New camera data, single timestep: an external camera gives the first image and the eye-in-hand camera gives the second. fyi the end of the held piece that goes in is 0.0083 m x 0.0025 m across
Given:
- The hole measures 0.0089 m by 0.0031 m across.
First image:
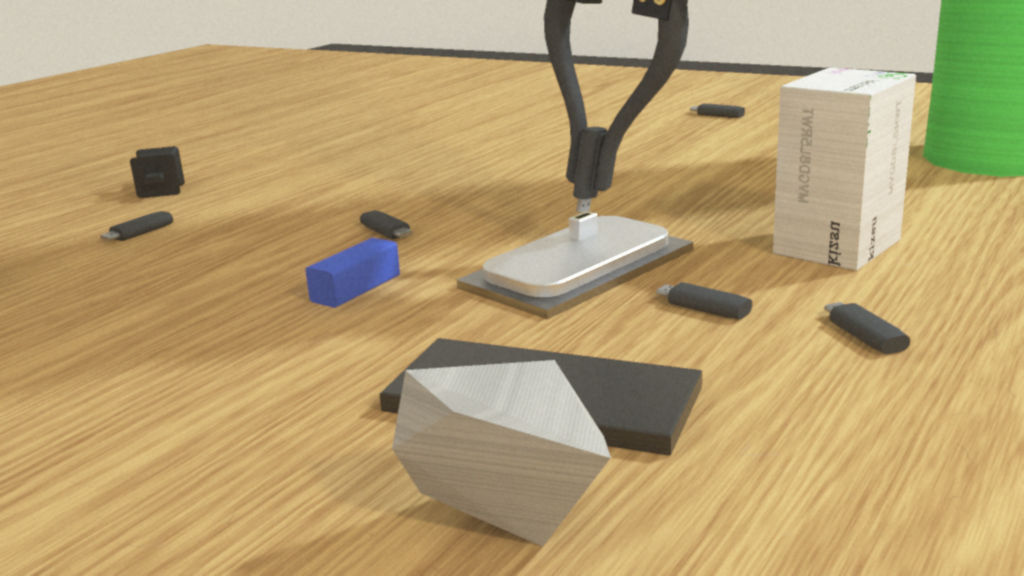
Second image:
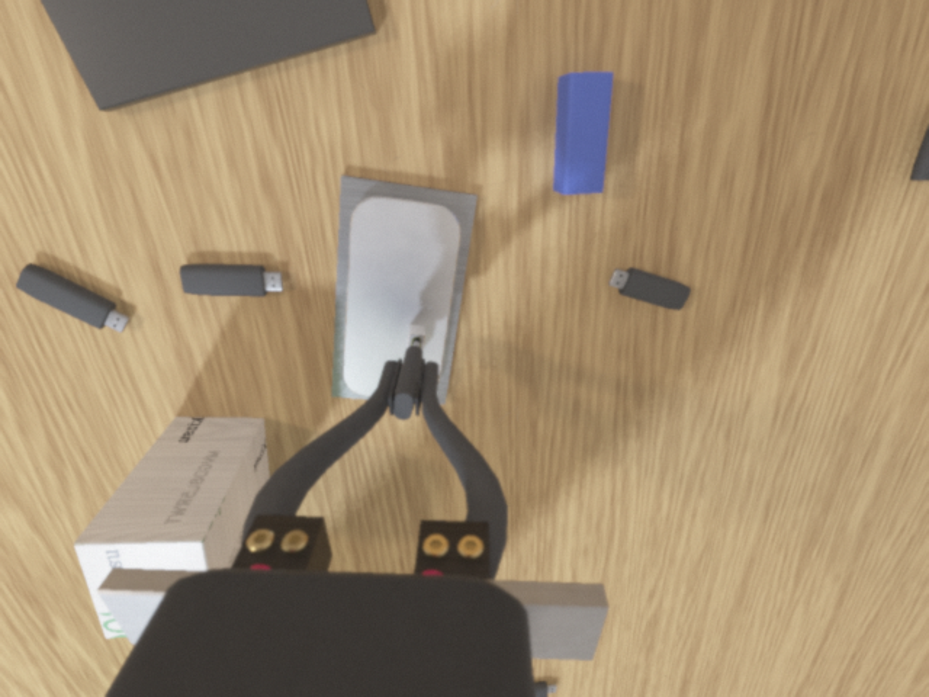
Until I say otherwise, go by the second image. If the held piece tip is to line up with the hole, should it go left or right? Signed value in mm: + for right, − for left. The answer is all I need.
0

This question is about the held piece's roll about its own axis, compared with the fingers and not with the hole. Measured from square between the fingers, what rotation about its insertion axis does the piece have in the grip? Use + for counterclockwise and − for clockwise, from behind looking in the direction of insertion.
-8°

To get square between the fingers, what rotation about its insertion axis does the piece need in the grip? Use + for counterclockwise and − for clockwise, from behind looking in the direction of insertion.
8°

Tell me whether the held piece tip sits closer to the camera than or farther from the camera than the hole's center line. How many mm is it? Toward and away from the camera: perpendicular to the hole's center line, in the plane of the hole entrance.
0 mm

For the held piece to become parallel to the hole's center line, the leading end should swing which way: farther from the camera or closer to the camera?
Farther

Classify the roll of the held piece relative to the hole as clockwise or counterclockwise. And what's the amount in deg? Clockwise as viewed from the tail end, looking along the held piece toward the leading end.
0 degrees

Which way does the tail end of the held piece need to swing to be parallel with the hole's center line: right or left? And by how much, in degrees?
8 degrees right

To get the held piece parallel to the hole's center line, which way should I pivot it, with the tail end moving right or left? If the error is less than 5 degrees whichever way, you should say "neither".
Right
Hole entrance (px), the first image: (582, 215)
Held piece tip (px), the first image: (582, 211)
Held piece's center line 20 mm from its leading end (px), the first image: (589, 168)
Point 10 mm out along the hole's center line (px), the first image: (582, 194)
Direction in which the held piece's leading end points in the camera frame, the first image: [-0.13, 0.92, 0.36]
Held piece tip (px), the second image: (415, 349)
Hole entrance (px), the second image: (415, 347)
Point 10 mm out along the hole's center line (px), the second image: (416, 357)
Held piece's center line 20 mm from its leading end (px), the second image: (409, 376)
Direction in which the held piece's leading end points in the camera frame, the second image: [0.03, -0.52, 0.85]
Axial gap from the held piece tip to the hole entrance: 2 mm
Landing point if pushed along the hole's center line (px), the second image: (415, 347)
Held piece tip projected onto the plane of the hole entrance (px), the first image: (582, 215)

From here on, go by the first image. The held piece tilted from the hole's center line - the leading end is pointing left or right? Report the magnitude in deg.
11 degrees left

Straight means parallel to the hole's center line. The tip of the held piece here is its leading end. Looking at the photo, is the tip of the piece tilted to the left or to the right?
To the left.

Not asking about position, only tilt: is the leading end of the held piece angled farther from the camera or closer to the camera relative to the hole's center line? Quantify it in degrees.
1 degree closer

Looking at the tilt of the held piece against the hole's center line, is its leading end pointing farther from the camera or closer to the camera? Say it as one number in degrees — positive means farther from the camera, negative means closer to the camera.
-1
